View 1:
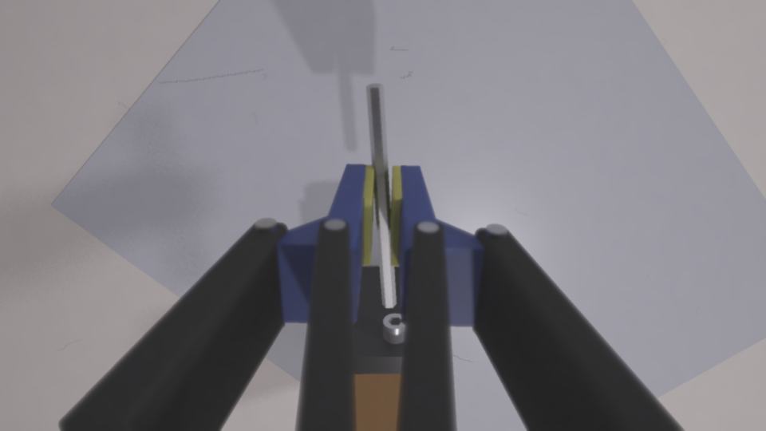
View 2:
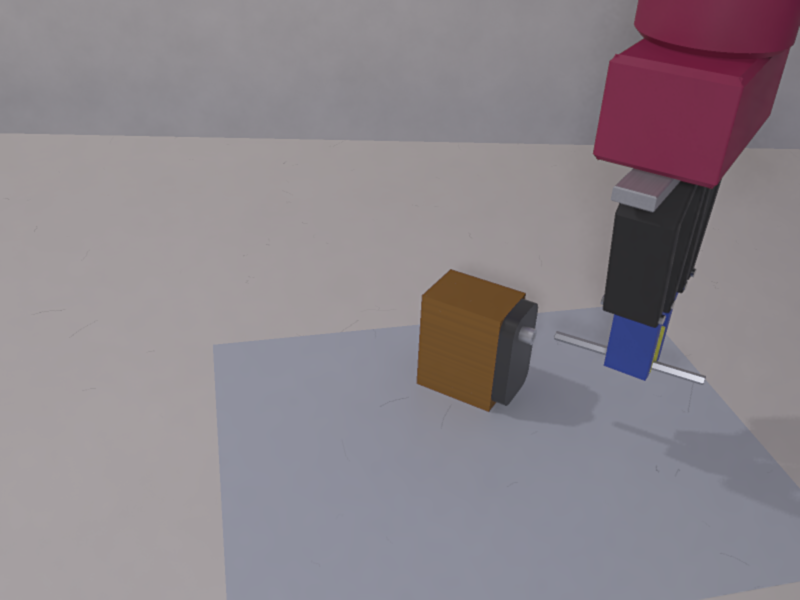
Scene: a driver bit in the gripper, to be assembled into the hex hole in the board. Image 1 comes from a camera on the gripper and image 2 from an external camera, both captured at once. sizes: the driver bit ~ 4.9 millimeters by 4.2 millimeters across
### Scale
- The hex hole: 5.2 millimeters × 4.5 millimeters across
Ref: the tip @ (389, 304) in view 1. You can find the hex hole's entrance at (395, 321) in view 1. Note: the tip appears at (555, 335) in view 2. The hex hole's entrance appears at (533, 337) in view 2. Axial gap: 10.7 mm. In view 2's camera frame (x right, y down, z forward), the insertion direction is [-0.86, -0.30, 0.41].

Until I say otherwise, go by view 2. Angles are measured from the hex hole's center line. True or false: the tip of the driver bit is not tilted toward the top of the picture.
True
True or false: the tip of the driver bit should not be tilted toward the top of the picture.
False
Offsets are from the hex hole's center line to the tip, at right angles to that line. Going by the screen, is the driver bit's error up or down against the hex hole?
The error is up on the screen.
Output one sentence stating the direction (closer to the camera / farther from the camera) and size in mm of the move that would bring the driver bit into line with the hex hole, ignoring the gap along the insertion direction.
Move it 1 mm farther from the camera.
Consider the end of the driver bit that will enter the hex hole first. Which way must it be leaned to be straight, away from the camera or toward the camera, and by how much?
Away from the camera, 2°
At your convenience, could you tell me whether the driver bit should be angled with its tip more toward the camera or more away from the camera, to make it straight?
Away
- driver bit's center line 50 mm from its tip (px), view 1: (380, 170)
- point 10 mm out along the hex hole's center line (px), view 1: (395, 298)
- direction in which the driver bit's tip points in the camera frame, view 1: [0.05, 0.89, 0.46]
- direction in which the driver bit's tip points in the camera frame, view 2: [-0.88, -0.28, 0.38]
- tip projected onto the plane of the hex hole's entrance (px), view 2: (536, 328)
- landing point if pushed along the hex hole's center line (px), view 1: (389, 328)
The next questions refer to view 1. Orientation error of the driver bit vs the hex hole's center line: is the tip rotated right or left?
right
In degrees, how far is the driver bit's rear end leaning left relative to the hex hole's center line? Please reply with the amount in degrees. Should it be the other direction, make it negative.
3
